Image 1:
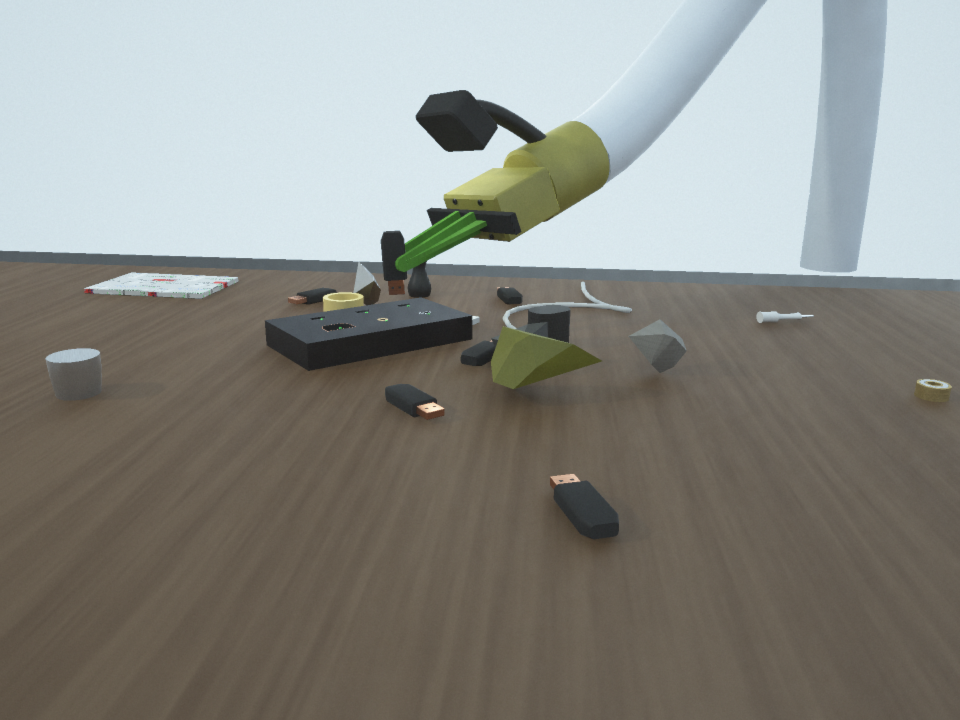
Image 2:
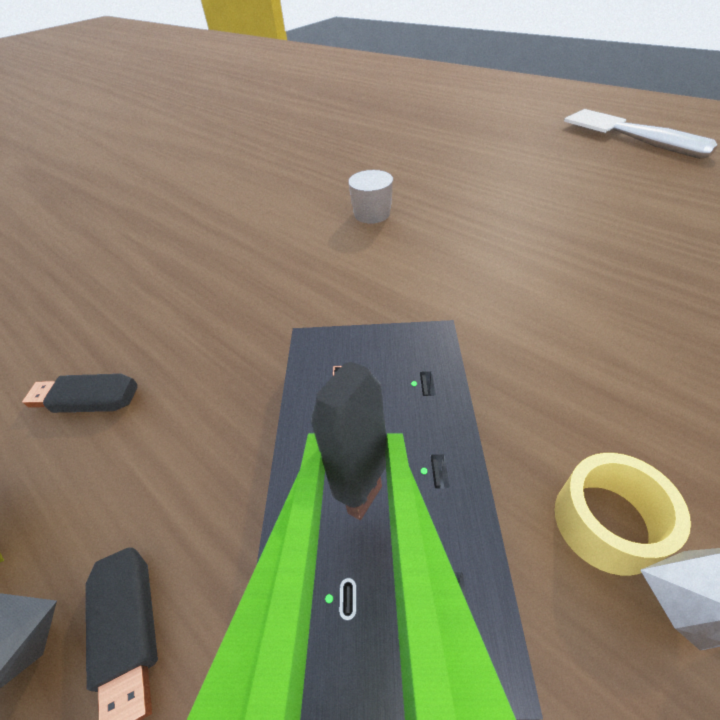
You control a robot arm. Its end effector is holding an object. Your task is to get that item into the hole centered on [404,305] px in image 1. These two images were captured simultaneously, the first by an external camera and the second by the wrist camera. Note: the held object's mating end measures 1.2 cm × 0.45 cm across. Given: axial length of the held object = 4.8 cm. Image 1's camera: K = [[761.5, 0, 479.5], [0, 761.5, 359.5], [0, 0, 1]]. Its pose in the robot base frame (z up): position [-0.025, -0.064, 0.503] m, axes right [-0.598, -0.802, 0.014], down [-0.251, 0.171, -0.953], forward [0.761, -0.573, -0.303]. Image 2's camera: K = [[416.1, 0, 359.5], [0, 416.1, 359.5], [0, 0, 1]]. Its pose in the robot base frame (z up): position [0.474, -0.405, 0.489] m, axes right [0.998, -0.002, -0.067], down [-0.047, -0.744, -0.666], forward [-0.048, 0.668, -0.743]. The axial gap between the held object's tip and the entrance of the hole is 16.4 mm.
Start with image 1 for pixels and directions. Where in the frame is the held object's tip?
x=397, y=294
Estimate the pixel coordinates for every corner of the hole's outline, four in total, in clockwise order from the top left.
x=396, y=305, x=409, y=303, x=412, y=304, x=399, y=306
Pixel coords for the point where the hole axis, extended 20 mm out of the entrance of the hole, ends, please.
x=404, y=280
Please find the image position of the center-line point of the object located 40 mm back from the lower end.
x=392, y=242
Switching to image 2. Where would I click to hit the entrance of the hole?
x=457, y=596
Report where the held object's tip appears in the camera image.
x=365, y=499
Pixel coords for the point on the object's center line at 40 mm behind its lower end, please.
x=348, y=408
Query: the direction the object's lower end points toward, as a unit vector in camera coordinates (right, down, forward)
[0.10, 0.73, 0.68]
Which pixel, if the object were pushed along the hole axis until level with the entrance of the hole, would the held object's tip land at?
x=368, y=521
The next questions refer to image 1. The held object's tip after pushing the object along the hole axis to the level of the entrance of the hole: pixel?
x=397, y=314
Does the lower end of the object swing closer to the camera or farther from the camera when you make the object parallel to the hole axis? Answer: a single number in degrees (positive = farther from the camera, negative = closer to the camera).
-4
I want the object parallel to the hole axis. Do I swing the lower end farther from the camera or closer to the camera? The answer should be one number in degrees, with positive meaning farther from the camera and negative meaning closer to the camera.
-4
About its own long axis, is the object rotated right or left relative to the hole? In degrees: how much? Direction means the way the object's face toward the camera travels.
left, 32 deg
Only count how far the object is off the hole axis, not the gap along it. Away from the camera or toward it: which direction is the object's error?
Toward the camera.
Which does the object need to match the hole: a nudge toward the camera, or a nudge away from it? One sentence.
It needs a nudge away from the camera.
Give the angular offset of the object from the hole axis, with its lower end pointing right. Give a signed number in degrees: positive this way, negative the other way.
3
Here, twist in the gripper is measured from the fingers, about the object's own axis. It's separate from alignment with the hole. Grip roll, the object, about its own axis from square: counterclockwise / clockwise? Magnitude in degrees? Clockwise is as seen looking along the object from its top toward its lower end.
clockwise, 32 deg
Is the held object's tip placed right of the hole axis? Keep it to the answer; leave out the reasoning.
no
